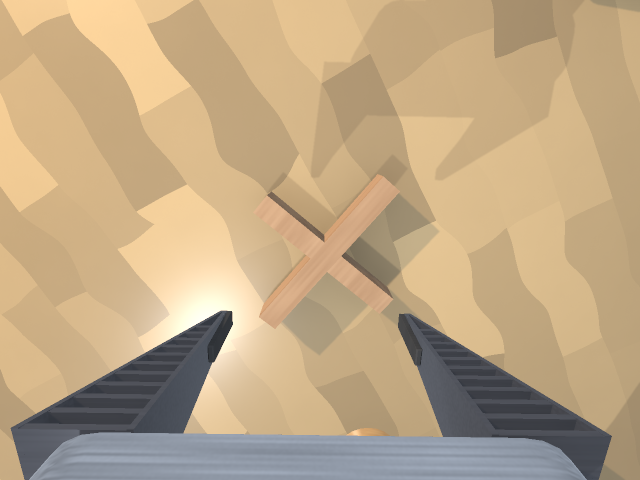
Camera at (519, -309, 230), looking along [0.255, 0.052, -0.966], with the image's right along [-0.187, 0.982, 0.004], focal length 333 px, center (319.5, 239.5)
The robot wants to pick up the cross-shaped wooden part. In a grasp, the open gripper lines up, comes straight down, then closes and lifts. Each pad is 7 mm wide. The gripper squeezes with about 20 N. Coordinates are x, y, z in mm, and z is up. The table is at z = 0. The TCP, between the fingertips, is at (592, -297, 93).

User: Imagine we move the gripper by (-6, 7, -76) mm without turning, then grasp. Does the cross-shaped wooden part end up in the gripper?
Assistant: Yes.
